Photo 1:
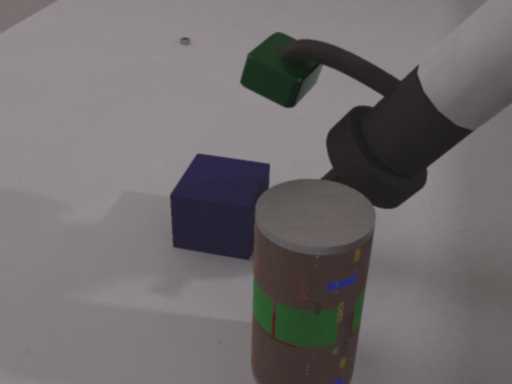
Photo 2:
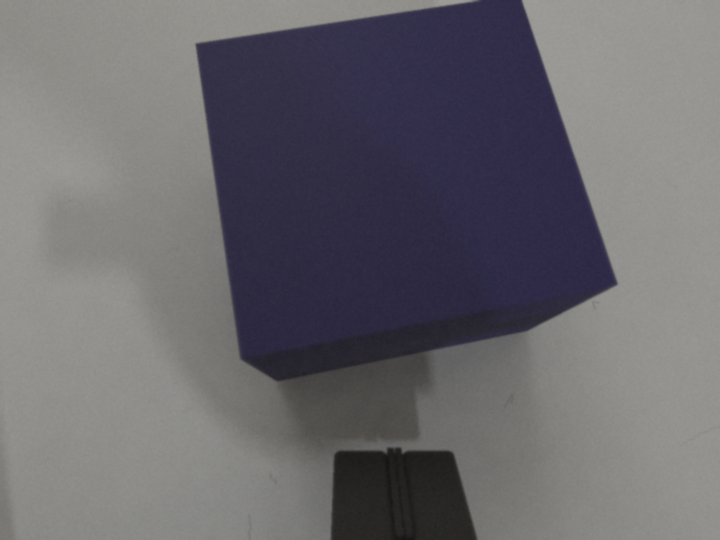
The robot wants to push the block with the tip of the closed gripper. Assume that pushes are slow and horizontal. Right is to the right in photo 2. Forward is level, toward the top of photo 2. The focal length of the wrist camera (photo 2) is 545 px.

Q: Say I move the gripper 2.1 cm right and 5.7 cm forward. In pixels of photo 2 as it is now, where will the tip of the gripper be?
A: [476, 233]

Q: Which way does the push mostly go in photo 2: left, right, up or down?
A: up

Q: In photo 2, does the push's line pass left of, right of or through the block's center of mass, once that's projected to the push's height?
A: Right of it

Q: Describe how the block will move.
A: It slides, and turns counterclockwise by about 20° (seen from above).

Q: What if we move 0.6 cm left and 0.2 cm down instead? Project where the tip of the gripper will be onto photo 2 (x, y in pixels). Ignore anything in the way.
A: [365, 483]

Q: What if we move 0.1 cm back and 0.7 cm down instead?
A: [389, 487]

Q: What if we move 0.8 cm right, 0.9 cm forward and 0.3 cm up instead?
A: [430, 440]

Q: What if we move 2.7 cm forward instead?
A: [390, 356]

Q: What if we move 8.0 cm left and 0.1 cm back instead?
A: [6, 492]
